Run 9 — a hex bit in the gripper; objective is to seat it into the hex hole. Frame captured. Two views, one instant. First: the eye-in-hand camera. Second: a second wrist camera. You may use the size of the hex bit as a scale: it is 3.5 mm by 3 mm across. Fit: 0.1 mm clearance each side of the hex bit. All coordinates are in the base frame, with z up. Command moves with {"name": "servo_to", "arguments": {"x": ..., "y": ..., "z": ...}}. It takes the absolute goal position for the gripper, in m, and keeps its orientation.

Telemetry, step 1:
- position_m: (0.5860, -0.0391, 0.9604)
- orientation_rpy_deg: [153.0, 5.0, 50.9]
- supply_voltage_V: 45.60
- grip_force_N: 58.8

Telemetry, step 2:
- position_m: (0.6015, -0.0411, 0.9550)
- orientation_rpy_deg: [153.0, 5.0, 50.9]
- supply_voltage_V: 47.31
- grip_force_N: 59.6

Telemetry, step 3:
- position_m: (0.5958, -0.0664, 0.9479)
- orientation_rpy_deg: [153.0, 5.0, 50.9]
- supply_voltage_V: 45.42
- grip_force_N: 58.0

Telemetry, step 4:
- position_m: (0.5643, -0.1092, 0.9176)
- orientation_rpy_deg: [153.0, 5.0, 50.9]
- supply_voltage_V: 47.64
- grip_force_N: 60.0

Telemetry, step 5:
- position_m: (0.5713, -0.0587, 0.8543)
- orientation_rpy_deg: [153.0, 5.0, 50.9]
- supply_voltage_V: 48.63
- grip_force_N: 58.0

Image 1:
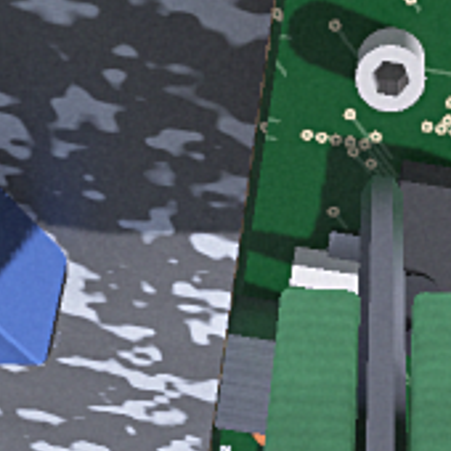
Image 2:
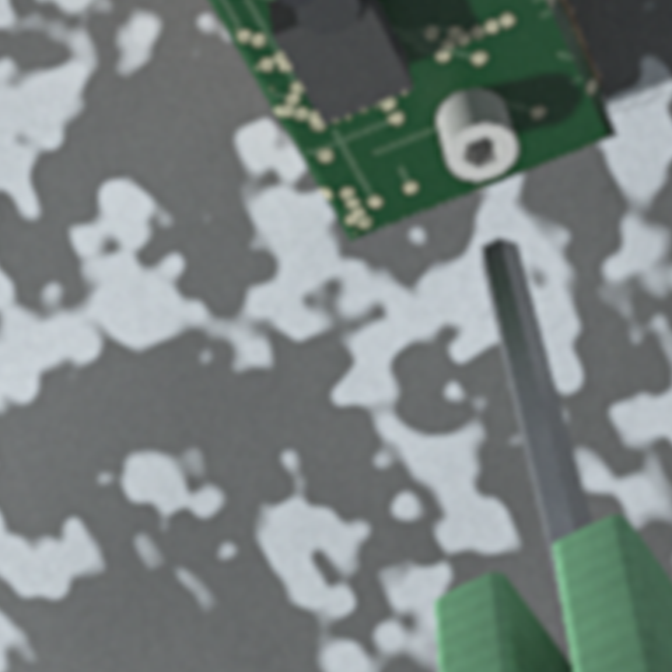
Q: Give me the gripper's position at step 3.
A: (0.5958, -0.0664, 0.9479)
